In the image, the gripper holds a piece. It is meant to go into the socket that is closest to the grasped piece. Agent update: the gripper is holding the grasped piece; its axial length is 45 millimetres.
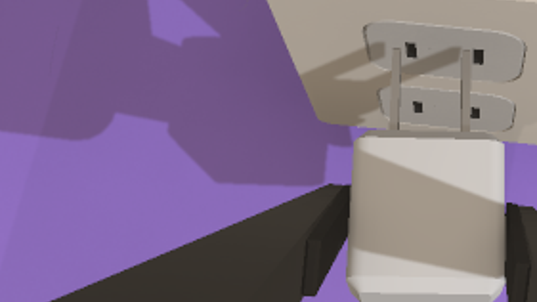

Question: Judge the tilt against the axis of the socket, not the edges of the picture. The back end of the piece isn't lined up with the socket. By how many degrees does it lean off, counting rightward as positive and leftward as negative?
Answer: +5°
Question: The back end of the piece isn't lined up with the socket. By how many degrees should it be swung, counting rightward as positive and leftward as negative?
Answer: -5°
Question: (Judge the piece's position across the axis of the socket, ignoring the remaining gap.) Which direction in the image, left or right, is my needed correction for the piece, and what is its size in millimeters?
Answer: Right, 2.4 mm
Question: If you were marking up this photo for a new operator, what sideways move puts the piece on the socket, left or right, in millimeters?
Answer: Right, 2.4 mm
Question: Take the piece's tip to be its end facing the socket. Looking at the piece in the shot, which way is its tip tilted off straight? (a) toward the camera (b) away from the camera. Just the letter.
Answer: b
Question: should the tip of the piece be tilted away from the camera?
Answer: no
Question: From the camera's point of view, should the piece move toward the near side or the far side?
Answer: Toward the far side.
